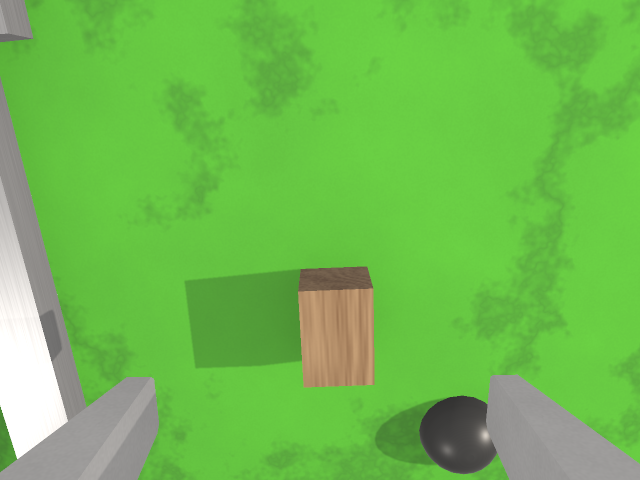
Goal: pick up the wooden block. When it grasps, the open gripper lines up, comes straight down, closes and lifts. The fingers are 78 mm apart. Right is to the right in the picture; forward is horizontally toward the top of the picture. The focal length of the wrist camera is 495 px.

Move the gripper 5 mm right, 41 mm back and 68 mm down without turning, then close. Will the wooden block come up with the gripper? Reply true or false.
false
